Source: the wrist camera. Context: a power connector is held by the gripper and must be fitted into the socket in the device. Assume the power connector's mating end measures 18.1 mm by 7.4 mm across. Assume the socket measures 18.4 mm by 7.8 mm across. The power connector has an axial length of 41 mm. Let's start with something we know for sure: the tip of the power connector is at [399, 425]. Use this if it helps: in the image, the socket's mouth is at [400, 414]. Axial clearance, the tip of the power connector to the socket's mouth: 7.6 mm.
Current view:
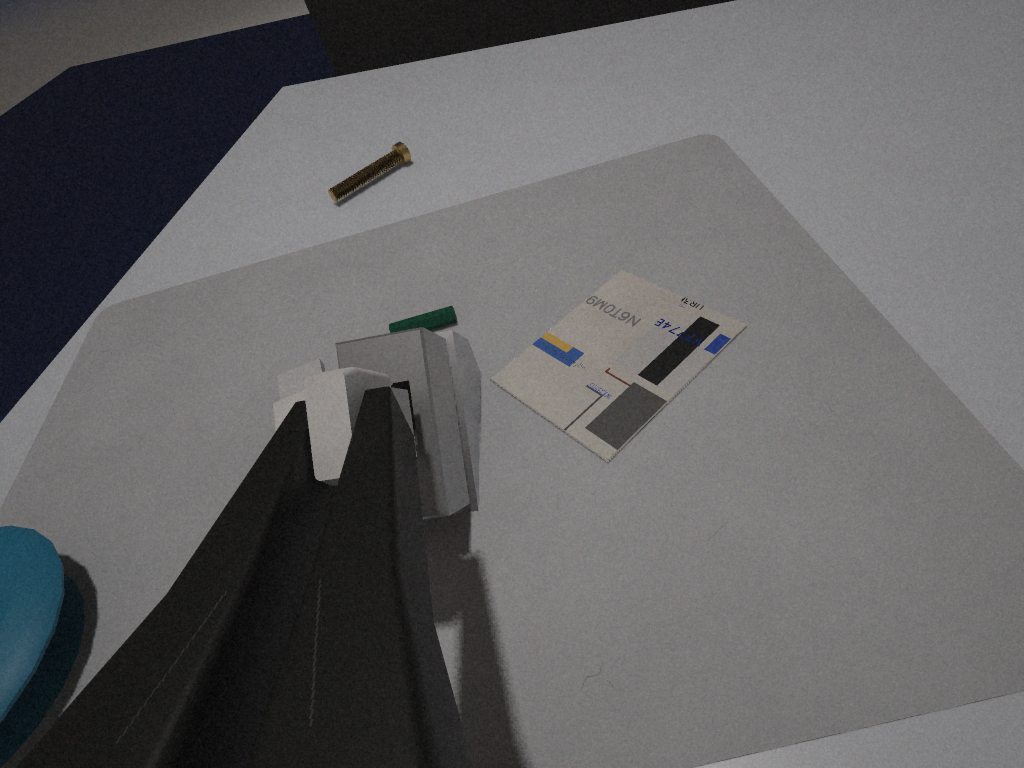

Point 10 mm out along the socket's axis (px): [387, 414]
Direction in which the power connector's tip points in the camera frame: [0.16, 0.06, 0.99]
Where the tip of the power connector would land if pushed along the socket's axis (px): [408, 424]
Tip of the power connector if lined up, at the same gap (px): [390, 414]
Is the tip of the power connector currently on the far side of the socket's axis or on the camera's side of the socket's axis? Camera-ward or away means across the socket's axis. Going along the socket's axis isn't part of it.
Camera's side
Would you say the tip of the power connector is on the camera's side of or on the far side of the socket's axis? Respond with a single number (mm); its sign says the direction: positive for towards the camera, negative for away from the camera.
2.6
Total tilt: 0 degrees
